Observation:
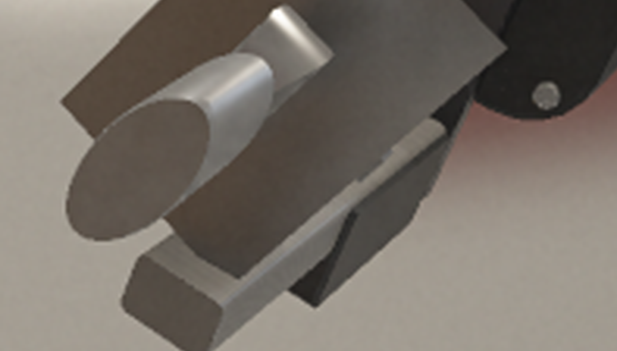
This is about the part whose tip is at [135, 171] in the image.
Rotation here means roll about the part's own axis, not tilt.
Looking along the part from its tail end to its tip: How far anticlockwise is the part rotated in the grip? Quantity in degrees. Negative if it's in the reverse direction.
+22
